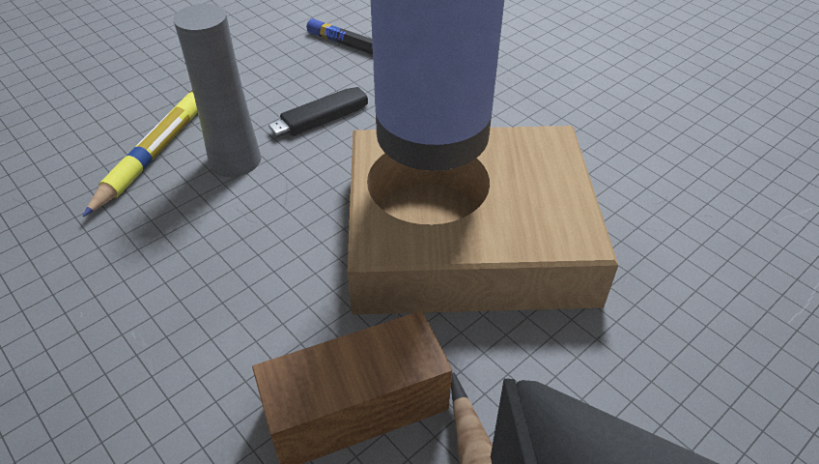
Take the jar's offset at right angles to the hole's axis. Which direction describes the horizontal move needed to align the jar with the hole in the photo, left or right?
Left
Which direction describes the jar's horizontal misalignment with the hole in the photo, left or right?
Right
